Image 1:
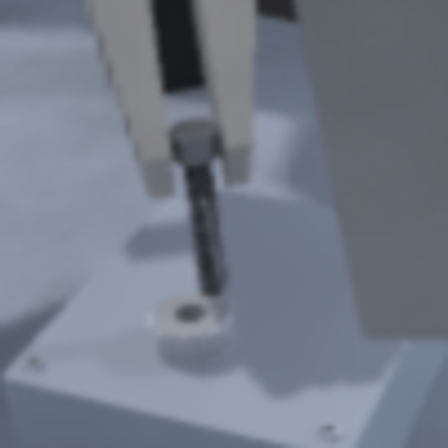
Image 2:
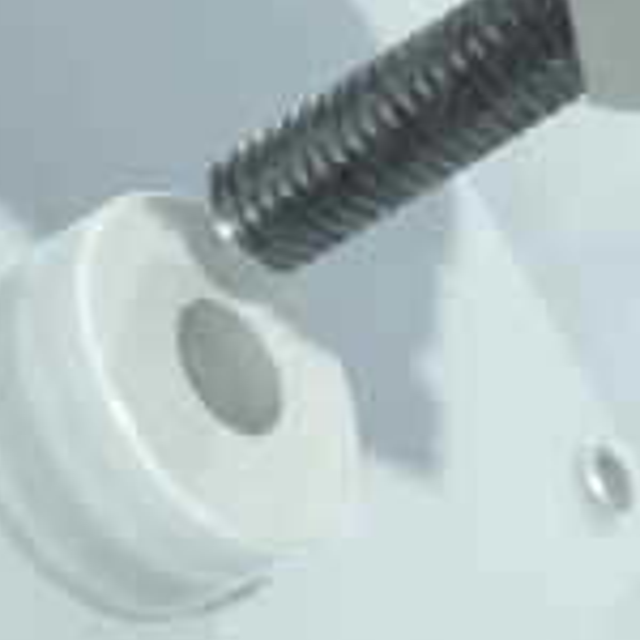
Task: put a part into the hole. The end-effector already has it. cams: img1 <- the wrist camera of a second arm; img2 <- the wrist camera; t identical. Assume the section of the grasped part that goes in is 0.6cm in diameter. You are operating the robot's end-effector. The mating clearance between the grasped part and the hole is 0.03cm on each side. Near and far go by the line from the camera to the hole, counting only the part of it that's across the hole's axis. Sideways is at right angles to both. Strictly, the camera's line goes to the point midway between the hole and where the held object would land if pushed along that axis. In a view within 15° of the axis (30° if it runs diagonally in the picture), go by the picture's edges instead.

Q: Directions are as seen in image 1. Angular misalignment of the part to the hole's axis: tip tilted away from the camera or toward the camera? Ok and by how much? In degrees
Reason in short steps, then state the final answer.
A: If it were straight, the part would be seen about 56° from end-on
It's seen about 59° from end-on
Its back end leans 59 - 56 = 3° away from the camera, so its tip points toward the camera
Answer: Toward, 3 degrees

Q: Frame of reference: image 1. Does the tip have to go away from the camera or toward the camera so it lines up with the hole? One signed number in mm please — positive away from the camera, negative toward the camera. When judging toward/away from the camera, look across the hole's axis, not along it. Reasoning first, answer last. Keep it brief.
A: Image 1: tip at [213, 291], hole at [190, 313]
Image 2: tip at [252, 219], hole at [230, 367]
Let g be the gap along the axis, d the offset away from image 1's camera, and s the offset to the right in image 1
s ≈ 5.3 mm
In image 1 it looks 3.8 mm out along the axis: 0.82 g + 0.57 d - 0.01 s = 3.8
In image 2 it looks 4.0 mm out along the axis: 0.83 g - 0.3 d + 0.46 s = 4.0
Solving: g = 2.8 mm, d = 2.7 mm
Answer: -2.7
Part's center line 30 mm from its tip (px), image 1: [197, 159]
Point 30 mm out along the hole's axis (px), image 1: [174, 184]
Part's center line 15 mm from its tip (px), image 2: [510, 57]
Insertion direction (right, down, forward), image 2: [-0.82, 0.39, 0.42]
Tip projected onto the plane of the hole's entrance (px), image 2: [204, 247]
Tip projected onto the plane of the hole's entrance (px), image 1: [215, 302]

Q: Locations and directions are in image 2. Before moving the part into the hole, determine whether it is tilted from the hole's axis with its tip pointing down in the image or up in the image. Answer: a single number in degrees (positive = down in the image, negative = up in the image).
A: 1
